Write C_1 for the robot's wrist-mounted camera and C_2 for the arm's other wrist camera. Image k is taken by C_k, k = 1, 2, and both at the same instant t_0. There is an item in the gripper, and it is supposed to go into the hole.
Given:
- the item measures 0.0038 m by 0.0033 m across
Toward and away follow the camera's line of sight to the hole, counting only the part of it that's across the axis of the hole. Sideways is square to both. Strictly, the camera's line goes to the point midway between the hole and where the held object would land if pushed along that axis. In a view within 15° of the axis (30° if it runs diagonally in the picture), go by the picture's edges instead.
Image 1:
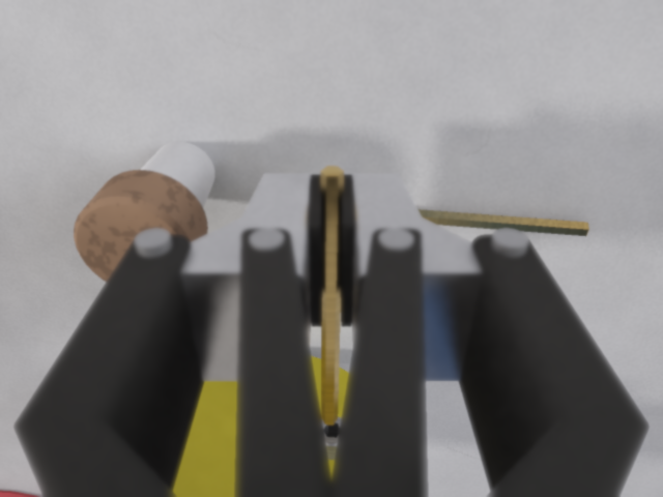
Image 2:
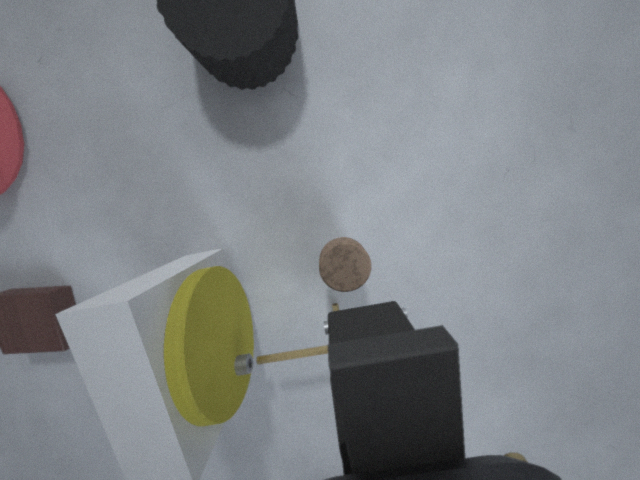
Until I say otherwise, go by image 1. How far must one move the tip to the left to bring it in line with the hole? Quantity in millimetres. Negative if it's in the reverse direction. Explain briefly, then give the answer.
Tip at x=329, y=419, hole at x=332, y=429
Gap along the axis ≈ 3.4 mm
Pushed straight in, it lands at x=329, y=428
Its miss has a component of 2.8 px to the left
Scale that way ≈ 4.3 px/mm
Offset = 2.8 / 4.3 = 0.7 mm
So: -0.7
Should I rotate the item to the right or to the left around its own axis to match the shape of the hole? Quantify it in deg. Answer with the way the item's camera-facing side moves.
left, 4°
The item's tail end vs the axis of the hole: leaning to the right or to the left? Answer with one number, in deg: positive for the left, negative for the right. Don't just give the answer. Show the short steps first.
Tip at x=329, y=419
50 mm back along its center line: x=331, y=238
If it were straight, that would be at x=328, y=238
The difference has a component of 2.6 px to the right
At about 5.74 px/mm, that's 2.6 / 5.74 = 0.5 mm
Its tail end leans asin(0.5 / 50) = 1° that way, so its tip points to the left
So: -1
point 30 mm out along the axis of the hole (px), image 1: x=332, y=336
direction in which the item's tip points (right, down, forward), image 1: [-0.01, 0.82, 0.58]
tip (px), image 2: x=257, y=360
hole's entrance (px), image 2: x=250, y=363
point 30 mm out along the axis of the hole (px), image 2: x=315, y=352
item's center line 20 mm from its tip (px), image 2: x=301, y=353
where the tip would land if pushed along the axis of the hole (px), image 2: x=250, y=361
